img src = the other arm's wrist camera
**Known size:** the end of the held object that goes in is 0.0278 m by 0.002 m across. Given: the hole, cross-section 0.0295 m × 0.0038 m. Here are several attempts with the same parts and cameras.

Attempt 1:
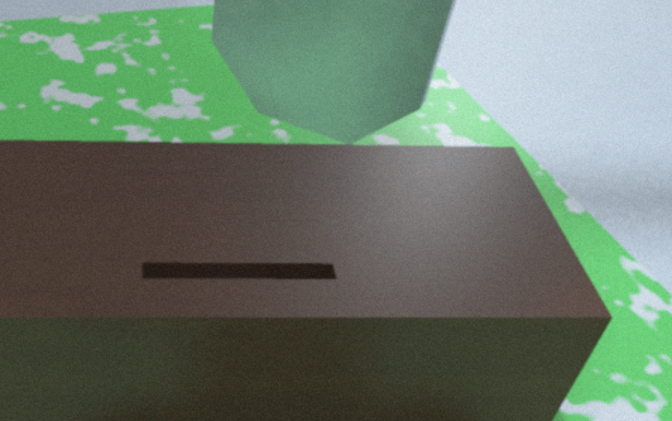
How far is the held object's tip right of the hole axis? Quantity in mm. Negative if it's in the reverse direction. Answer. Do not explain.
6.4

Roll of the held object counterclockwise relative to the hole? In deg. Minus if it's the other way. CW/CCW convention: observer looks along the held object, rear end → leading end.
-31

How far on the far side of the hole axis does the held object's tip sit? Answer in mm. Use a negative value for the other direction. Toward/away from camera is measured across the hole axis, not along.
1.3

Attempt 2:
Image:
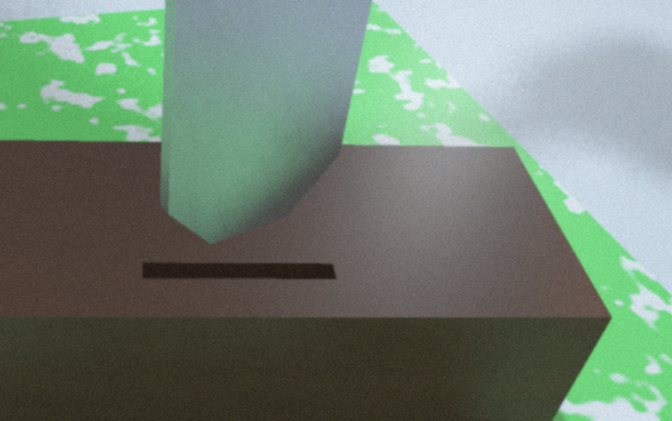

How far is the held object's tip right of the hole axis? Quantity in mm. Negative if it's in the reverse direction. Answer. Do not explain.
0.6

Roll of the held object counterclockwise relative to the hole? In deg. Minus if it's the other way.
30

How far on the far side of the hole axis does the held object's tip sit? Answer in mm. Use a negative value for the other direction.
-3.2

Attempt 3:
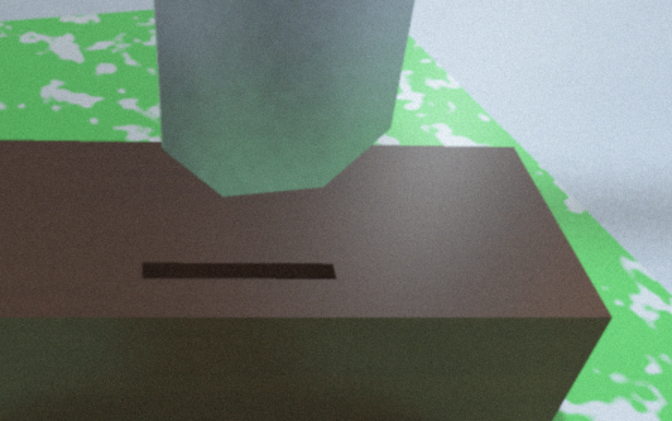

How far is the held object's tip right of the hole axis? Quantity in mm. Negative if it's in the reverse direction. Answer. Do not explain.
3.3

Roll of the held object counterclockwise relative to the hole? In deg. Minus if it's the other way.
5

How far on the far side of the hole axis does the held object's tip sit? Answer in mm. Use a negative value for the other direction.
-6.9

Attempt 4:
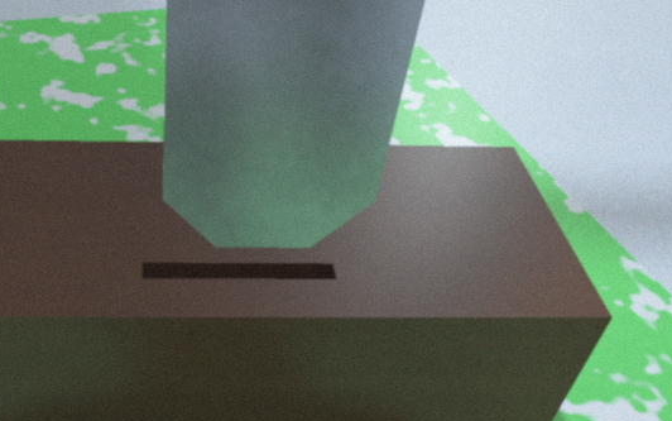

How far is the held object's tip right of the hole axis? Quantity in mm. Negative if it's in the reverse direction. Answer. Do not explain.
2.9

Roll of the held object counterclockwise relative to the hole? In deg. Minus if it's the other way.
0

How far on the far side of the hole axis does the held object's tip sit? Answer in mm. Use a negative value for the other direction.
-5.9

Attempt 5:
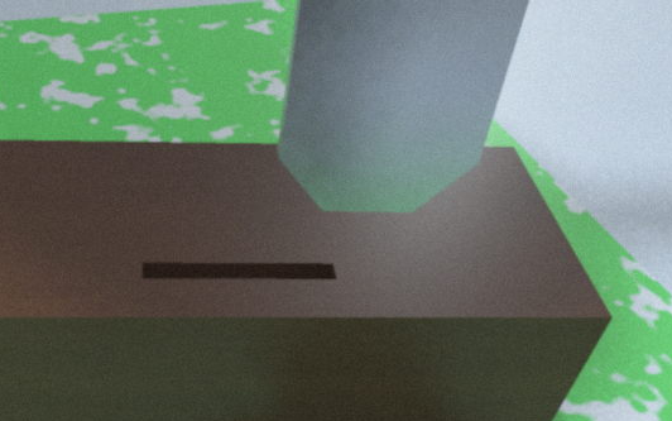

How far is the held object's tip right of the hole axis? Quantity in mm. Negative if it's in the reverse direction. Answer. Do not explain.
16.9

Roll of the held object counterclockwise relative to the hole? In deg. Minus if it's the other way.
1

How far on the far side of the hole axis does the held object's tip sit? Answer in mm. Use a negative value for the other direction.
4.1

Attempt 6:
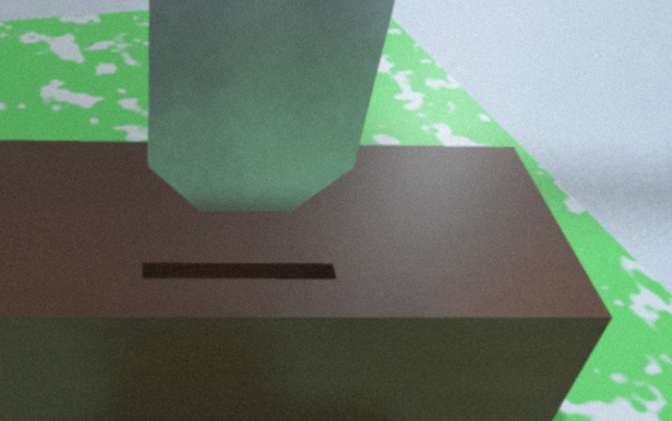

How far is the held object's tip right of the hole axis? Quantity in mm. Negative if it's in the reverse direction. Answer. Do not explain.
-0.1

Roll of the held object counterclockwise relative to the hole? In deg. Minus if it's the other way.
1

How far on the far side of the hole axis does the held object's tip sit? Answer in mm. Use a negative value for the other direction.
0.7

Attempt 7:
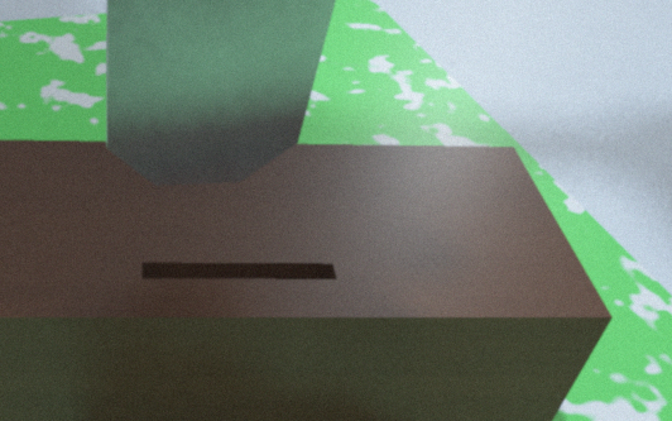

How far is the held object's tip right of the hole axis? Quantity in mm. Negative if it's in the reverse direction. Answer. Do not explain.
-7.4

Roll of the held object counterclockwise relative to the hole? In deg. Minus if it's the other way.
7

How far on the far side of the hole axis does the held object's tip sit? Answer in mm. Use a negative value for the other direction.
9.4

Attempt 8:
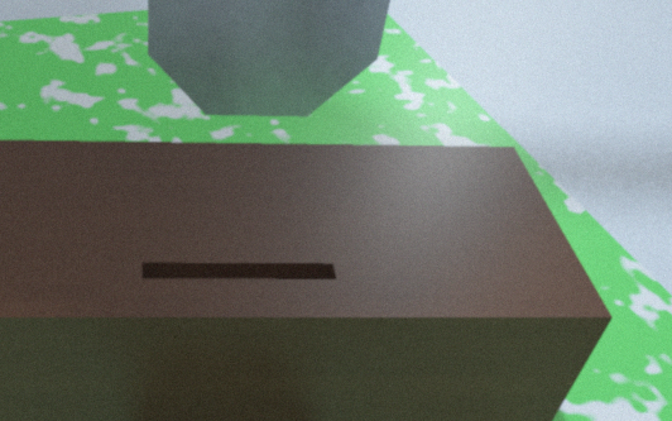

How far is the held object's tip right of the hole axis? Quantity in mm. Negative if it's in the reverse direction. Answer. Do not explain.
0.0

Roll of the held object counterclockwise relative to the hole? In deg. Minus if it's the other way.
0

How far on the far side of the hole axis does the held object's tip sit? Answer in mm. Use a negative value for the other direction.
0.0
